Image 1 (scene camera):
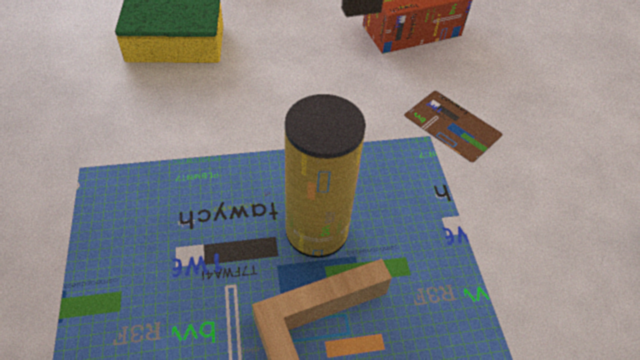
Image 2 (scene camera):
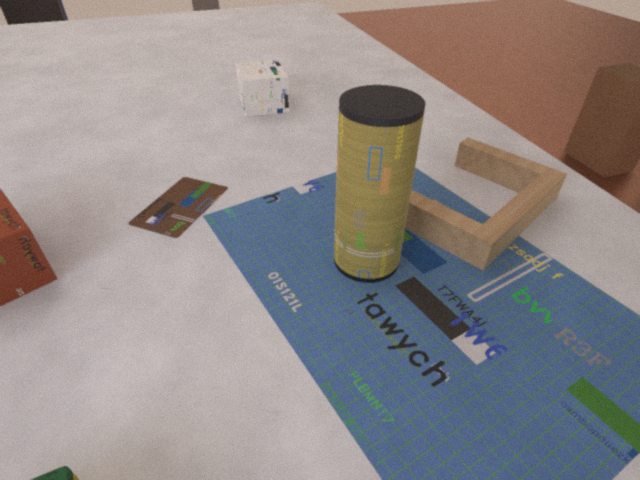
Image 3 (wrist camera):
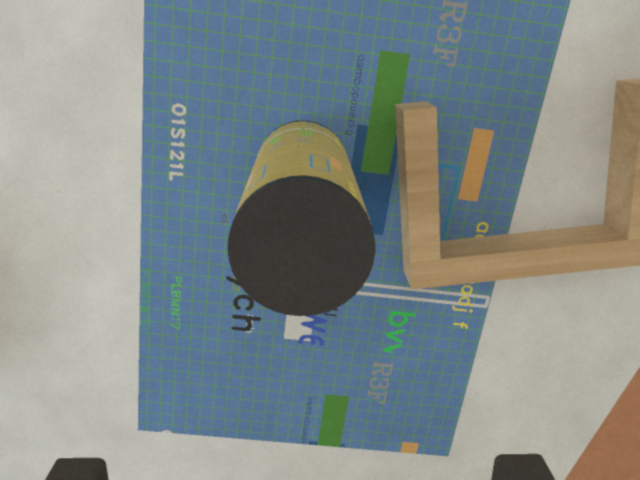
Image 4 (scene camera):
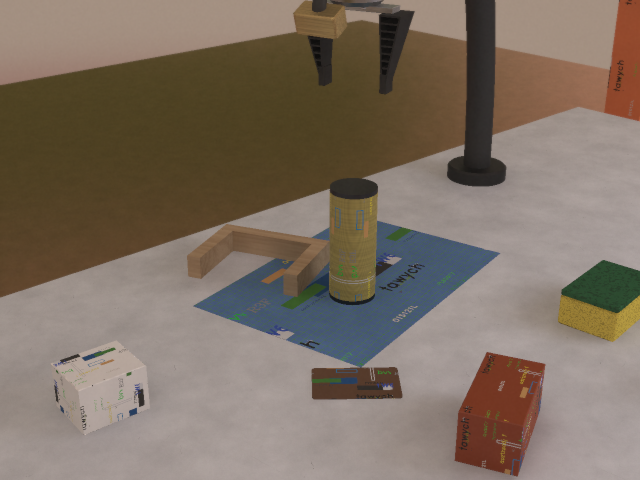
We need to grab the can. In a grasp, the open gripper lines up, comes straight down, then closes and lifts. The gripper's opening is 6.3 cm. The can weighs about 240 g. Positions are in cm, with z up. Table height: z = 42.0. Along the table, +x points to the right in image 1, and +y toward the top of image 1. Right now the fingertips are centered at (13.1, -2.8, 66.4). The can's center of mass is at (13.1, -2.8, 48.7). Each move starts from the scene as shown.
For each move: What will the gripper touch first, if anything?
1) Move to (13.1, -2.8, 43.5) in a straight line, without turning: The can
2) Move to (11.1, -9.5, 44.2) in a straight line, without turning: The can
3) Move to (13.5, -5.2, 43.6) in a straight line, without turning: The can
